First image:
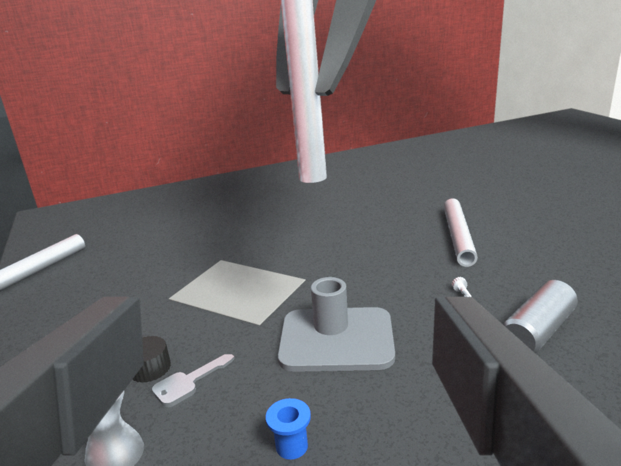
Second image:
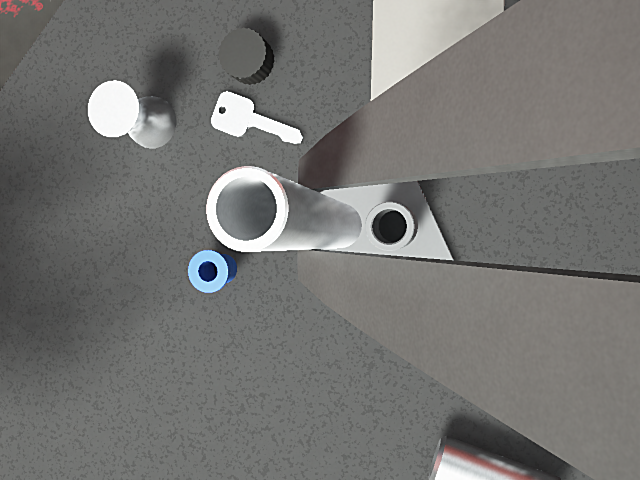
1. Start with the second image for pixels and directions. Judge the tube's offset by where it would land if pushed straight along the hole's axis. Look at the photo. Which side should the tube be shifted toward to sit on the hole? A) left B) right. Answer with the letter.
B
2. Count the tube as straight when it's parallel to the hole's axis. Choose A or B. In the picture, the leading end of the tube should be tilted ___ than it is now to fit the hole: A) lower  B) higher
B
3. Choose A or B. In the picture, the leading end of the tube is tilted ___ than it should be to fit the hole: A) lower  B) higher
A
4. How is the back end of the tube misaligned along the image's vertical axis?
Tilted up
